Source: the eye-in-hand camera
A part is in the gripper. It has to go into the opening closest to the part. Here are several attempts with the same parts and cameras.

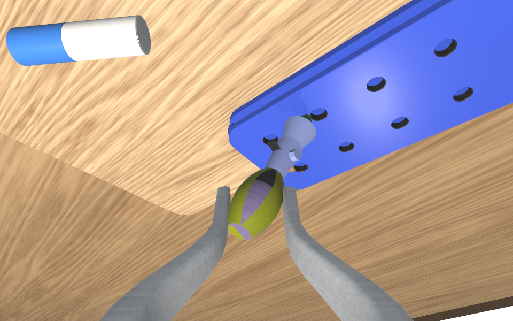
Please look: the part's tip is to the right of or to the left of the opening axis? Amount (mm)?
5.1 mm left

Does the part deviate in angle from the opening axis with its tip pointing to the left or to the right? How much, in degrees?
23° right
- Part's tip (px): (307, 117)
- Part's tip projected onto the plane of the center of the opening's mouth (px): (307, 114)

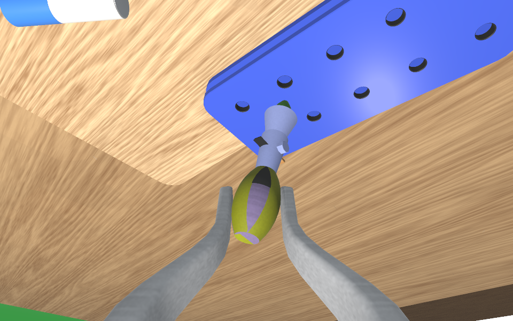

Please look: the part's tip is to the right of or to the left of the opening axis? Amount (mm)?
0.0 mm

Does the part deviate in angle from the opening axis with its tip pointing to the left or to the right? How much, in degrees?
11° right
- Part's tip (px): (284, 103)
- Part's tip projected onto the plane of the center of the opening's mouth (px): (284, 76)
